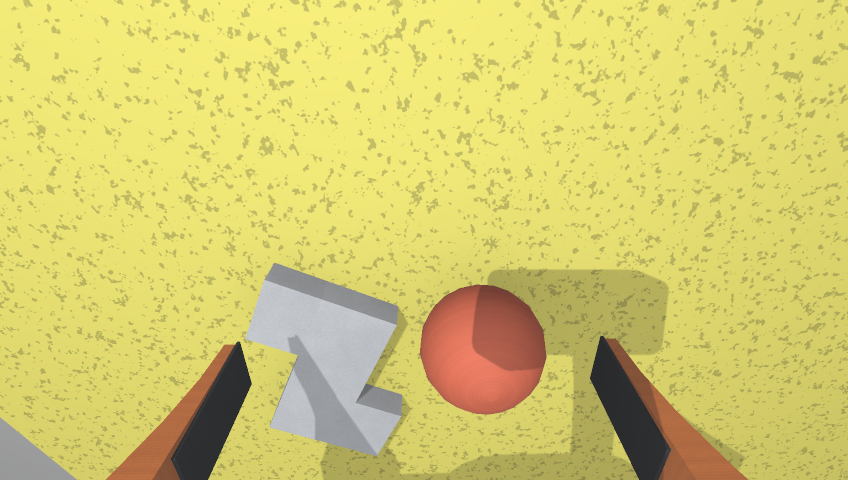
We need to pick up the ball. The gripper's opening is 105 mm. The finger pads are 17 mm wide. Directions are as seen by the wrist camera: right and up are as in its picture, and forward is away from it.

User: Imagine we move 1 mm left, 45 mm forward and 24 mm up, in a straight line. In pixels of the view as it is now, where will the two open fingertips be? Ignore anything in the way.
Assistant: [291, 272] and [547, 269]

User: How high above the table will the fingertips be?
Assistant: -14 mm

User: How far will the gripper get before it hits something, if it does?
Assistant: About 27 mm

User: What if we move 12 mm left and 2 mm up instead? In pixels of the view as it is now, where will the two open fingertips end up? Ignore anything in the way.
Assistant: [206, 357] and [555, 351]

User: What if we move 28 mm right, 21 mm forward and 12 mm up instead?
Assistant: [351, 309] and [647, 305]
